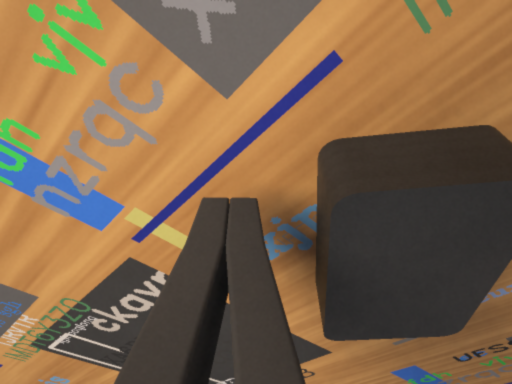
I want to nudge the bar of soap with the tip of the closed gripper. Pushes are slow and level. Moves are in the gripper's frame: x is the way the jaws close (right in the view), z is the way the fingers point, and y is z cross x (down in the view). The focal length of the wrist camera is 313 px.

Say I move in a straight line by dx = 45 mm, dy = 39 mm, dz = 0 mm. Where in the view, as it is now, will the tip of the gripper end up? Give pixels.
(348, 292)

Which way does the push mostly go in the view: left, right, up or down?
right

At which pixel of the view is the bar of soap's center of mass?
(398, 252)

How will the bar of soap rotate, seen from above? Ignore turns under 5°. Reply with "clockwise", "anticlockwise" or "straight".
anticlockwise
